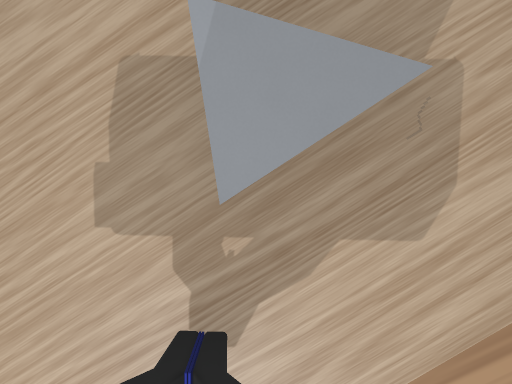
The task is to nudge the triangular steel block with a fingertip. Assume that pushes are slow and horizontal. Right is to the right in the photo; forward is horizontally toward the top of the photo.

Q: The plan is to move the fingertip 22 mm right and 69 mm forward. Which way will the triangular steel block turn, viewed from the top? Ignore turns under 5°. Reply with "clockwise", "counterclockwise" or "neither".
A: clockwise
